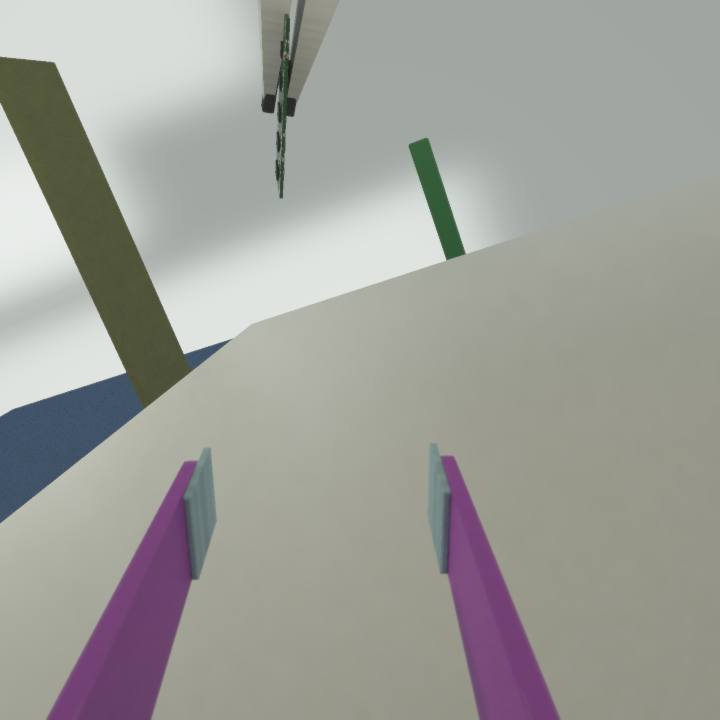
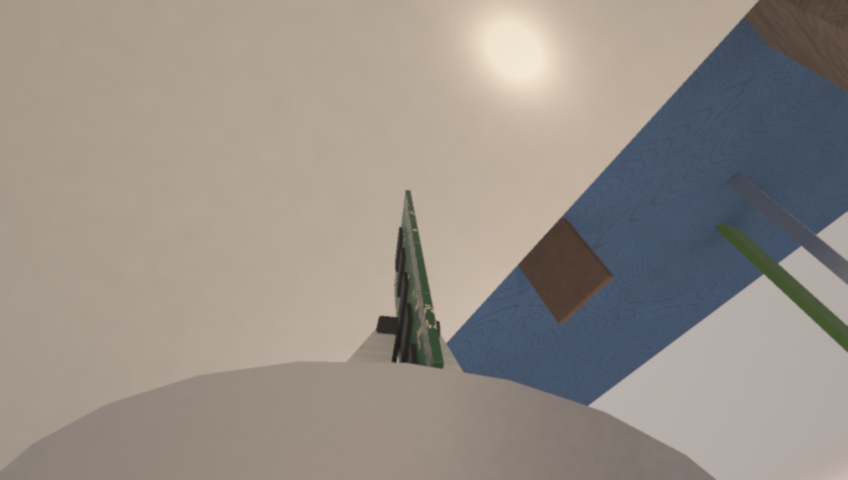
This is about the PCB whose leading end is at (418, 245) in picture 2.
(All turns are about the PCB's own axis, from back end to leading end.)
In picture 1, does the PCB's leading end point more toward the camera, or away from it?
Toward
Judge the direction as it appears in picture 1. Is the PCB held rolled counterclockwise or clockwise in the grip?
Counterclockwise
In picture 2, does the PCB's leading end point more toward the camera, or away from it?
Toward
